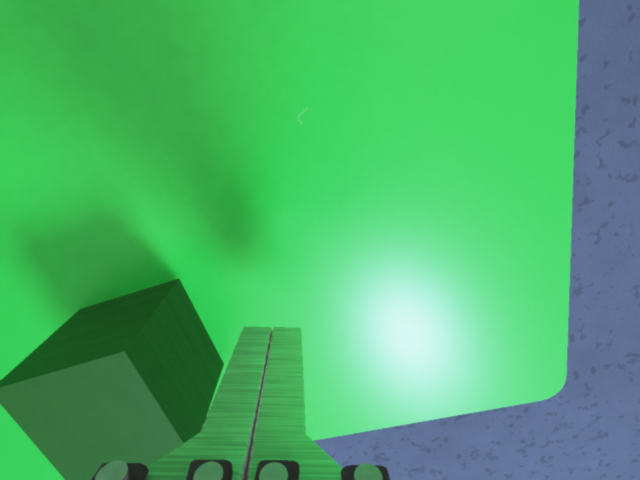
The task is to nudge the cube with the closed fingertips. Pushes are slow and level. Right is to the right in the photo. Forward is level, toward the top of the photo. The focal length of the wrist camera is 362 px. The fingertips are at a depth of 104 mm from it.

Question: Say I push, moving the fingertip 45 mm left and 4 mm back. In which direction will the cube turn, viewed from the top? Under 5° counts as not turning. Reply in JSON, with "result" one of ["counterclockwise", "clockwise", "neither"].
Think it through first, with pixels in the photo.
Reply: The push goes from (272, 360) to (117, 372).
In the photo, it goes mostly left.
The center of mass is at (129, 374). Projected to the push's height, it's at (107, 407).
The push's line passes above the center of mass.
Pushing left, above the center of mass, turns it counterclockwise.
Answer: {"result": "counterclockwise"}
